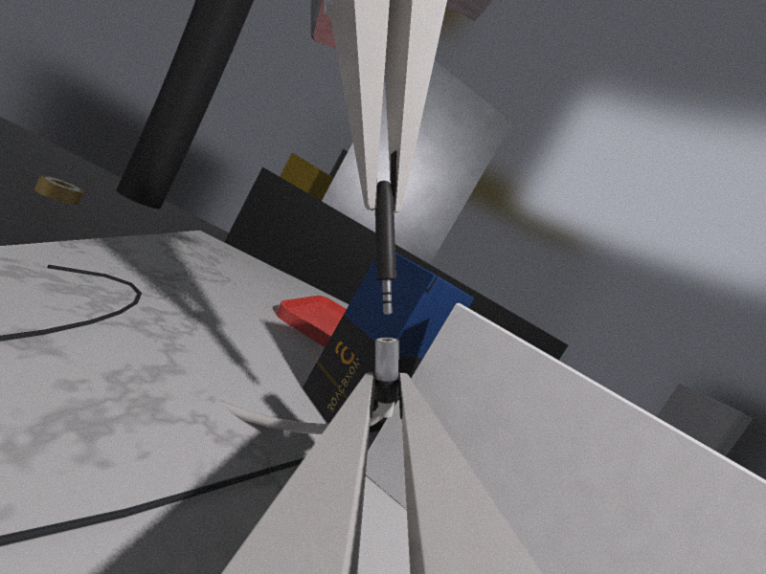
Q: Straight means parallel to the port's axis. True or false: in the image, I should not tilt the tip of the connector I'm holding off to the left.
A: False
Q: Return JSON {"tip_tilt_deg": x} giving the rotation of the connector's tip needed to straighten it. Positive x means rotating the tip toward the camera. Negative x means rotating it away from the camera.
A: {"tip_tilt_deg": -6}
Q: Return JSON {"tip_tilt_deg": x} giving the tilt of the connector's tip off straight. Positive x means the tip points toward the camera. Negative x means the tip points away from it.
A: {"tip_tilt_deg": 6}
